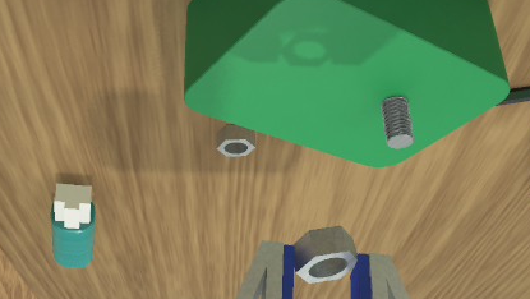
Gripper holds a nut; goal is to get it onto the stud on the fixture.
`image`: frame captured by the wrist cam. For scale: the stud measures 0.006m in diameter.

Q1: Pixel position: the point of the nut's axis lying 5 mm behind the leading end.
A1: (328, 267)
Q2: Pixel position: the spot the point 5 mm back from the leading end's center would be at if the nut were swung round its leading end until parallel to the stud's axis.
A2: (323, 269)
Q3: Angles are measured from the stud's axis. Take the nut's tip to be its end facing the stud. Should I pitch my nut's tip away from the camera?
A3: No.
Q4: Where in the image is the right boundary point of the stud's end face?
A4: (414, 140)
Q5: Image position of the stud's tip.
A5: (400, 142)
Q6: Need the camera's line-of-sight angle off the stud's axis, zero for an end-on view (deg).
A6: 61 degrees
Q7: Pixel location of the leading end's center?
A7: (321, 241)
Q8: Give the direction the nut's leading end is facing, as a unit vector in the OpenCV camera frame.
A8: [-0.24, -0.79, 0.57]
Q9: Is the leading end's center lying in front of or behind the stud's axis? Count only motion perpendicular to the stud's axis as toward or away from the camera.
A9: in front
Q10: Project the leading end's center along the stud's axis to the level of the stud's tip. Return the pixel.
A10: (309, 103)
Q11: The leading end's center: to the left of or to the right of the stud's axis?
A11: left
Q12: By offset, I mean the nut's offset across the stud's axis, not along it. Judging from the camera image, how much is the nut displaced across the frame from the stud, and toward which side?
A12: 16.8 mm toward the left
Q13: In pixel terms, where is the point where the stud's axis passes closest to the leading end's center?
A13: (417, 267)
